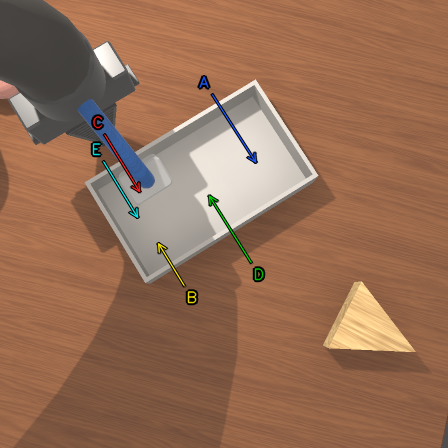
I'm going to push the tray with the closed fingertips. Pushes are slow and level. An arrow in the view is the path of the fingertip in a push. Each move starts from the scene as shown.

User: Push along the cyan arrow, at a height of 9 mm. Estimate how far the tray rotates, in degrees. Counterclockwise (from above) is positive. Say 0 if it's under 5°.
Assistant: 24

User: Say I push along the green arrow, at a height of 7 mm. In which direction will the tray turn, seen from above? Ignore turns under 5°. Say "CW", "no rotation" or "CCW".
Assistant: no rotation
